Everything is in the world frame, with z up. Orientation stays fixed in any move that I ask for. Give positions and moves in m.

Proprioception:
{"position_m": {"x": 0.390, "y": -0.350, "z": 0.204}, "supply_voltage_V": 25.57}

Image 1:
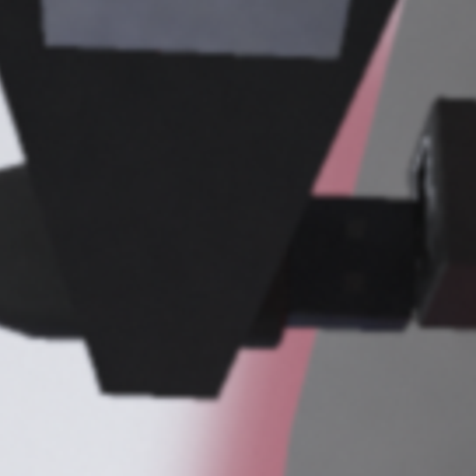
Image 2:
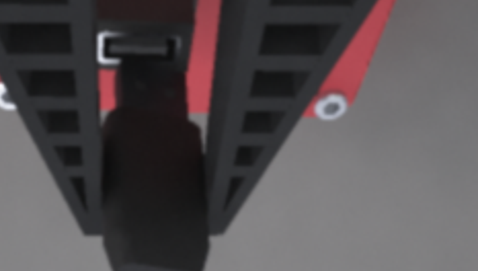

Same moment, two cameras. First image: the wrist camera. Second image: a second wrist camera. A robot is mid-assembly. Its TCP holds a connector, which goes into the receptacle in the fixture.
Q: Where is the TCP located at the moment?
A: {"x": 0.390, "y": -0.350, "z": 0.204}
